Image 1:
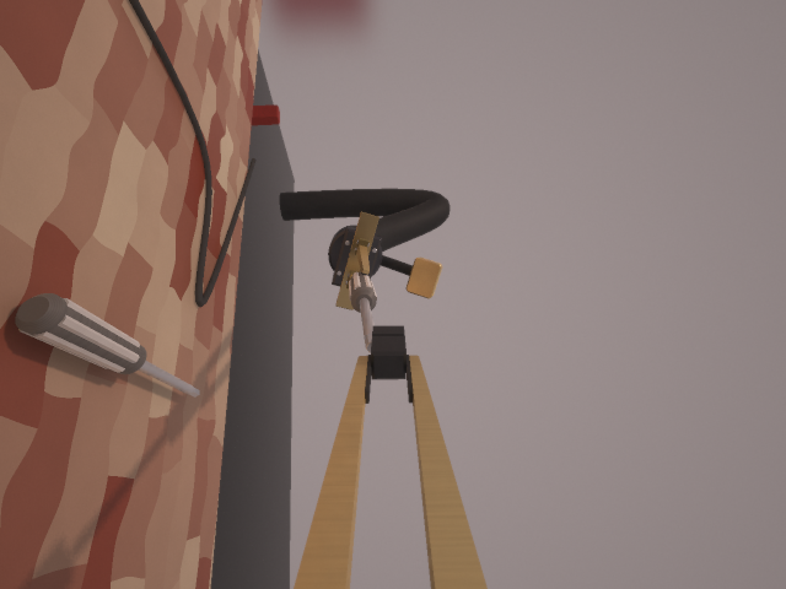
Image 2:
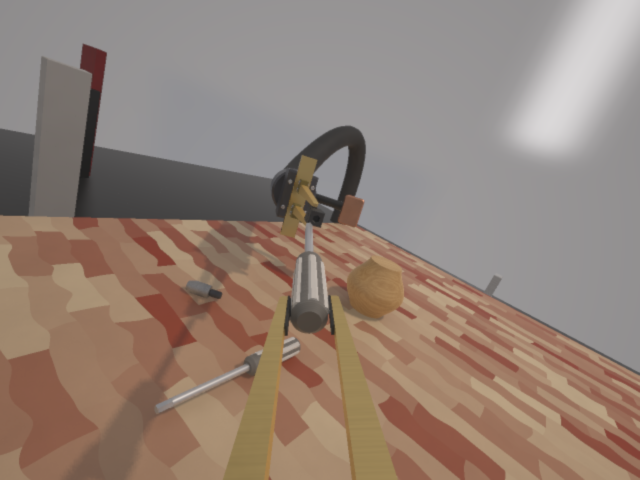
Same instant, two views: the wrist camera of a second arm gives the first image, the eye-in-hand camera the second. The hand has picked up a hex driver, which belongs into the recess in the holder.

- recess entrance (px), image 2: (316, 219)
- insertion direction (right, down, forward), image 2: [-0.18, -0.27, 0.94]
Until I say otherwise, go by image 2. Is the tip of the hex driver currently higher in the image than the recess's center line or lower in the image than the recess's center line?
lower
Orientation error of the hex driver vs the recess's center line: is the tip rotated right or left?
right
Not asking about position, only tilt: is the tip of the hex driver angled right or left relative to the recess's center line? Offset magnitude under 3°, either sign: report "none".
right
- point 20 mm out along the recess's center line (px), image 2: (320, 224)
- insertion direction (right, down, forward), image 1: [0.01, 0.36, -0.93]
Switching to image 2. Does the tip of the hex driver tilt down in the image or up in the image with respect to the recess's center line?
up
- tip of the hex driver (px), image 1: (372, 347)
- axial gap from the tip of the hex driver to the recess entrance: 1 mm
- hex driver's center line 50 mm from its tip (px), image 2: (309, 246)
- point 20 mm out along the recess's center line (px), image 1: (388, 319)
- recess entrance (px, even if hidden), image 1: (388, 338)
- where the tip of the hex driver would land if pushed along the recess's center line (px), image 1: (372, 348)
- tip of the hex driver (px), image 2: (308, 225)
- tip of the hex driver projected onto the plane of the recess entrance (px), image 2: (308, 225)
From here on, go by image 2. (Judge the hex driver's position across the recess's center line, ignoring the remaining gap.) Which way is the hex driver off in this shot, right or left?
It's off to the left.
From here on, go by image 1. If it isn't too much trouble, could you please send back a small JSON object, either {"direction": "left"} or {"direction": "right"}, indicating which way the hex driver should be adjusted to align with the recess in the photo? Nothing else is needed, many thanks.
{"direction": "right"}
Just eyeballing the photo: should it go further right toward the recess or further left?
It should go further right.
